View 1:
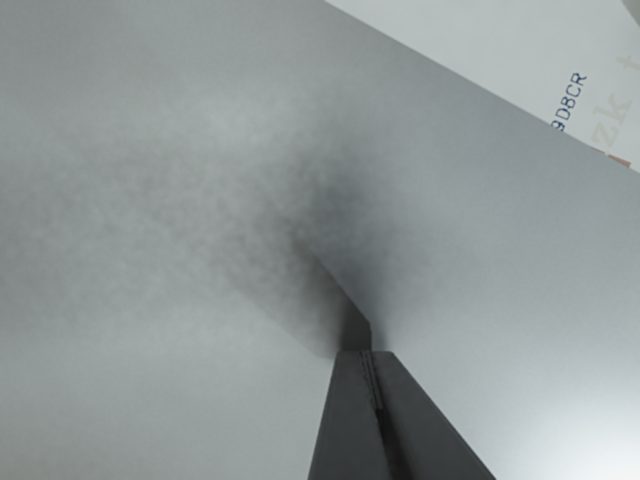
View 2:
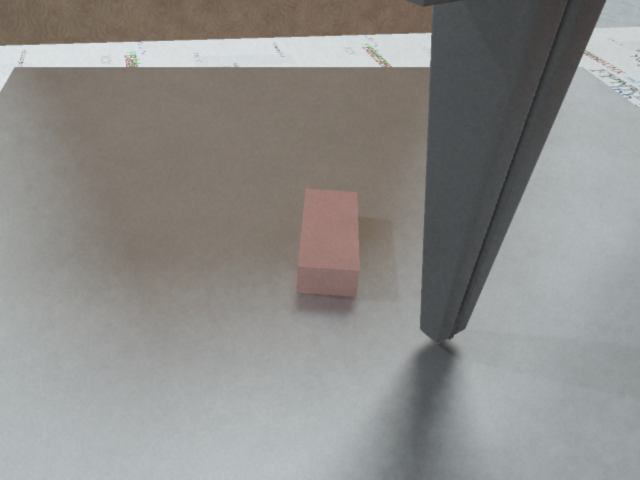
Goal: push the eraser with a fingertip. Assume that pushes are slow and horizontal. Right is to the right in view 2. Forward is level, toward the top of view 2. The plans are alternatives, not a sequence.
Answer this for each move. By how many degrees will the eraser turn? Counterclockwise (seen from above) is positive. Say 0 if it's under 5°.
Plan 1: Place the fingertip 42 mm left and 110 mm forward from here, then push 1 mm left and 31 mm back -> 0
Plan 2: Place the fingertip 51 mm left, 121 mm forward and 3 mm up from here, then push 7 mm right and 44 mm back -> 0
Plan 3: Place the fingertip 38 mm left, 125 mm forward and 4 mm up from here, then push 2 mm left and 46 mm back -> 0
